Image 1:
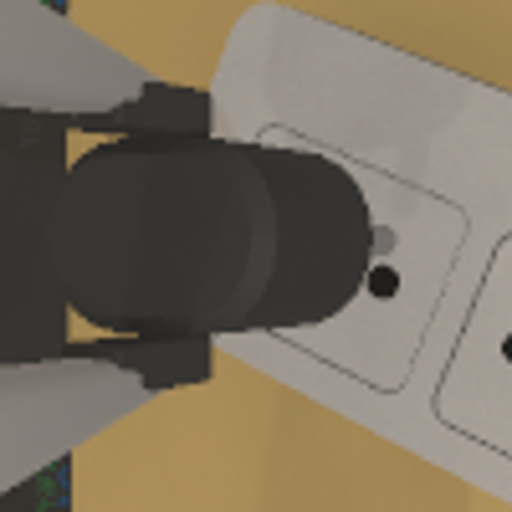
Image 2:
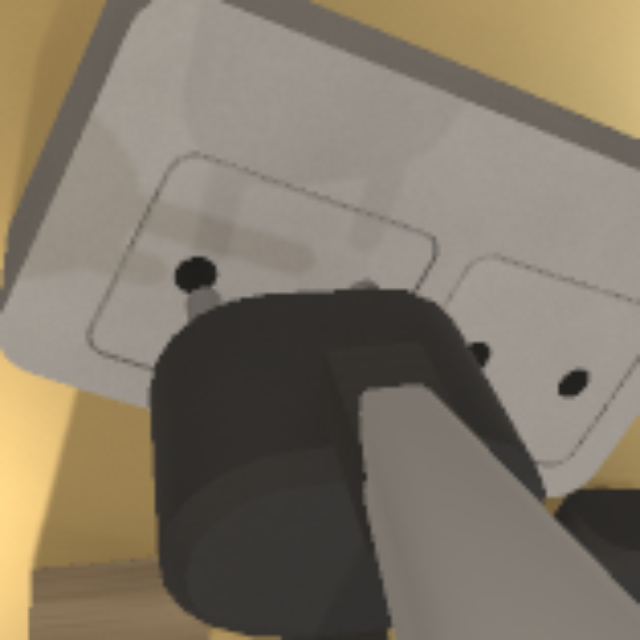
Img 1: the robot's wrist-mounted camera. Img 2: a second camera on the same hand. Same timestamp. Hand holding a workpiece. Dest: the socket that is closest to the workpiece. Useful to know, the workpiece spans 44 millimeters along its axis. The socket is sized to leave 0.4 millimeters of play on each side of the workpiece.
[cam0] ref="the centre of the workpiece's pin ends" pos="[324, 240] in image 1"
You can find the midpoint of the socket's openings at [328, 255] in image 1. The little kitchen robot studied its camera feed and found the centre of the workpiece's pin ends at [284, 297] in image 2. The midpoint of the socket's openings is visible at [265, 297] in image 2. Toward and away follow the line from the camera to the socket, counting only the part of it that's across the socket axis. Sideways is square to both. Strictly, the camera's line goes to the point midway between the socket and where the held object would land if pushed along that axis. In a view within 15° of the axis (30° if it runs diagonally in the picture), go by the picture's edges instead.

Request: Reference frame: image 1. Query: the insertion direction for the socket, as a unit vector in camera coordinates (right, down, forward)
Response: [0.44, -0.01, 0.90]
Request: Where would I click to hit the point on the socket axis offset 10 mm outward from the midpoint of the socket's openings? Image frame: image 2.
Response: [281, 343]
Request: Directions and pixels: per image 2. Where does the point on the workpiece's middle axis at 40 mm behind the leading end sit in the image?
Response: [354, 532]
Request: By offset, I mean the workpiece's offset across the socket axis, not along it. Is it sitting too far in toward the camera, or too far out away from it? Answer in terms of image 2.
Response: Too far in toward the camera
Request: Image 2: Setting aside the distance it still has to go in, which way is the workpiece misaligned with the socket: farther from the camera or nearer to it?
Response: Nearer
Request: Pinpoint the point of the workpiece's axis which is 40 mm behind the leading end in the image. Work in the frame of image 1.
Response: [163, 236]
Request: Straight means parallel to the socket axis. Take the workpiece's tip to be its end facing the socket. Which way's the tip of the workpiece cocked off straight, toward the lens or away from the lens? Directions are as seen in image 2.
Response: Away
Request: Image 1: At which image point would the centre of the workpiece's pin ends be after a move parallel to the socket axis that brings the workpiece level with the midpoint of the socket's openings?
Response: [336, 239]
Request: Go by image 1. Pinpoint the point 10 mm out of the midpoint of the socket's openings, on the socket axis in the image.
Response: [297, 257]
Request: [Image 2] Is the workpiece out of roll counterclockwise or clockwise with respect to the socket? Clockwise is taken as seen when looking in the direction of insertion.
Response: counterclockwise
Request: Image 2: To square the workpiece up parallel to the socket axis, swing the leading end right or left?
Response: left
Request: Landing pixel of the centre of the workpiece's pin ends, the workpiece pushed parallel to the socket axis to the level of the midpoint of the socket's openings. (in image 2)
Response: [277, 280]
